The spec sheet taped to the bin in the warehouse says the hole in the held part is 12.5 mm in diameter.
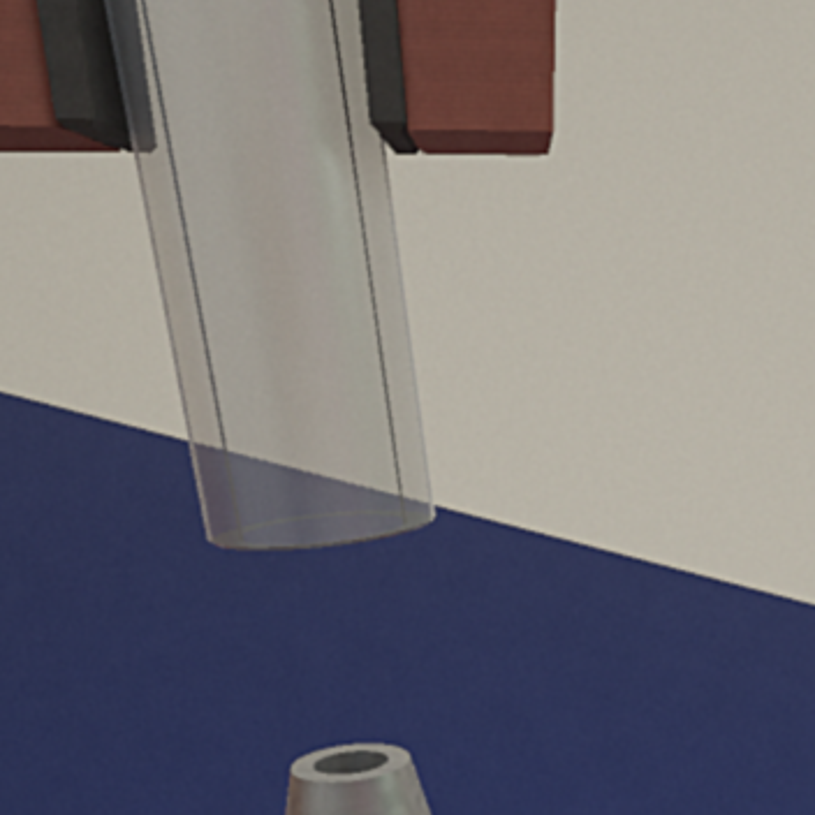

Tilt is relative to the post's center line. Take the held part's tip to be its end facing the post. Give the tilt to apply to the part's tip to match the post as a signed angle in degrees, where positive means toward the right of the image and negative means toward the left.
-3°
